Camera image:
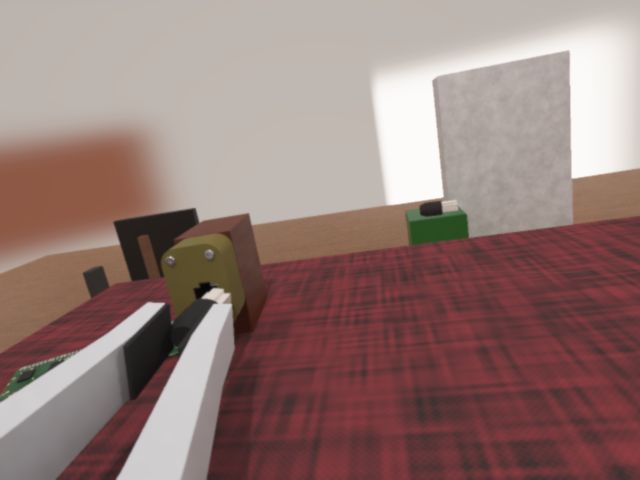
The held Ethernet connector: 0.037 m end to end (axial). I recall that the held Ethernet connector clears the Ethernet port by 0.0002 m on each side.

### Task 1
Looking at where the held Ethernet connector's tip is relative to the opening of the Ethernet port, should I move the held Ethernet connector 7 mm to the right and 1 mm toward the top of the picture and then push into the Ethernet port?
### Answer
Not yet. That move goes the wrong way. Swing the held Ethernet connector's back end 6° to the right, pivoting on its tip. Roll it 10° anticlockwise, as seen from its back end. Shift the held Ethernet connector 7 mm to the left and 1 mm toward the top of the picture. Then slide it straight in.
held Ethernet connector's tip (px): (219, 299)
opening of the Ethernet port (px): (207, 293)
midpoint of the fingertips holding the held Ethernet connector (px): (191, 326)
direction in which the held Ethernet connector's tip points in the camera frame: [0.13, -0.27, 0.95]
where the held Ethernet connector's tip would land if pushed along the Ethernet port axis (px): (222, 295)
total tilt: 6°
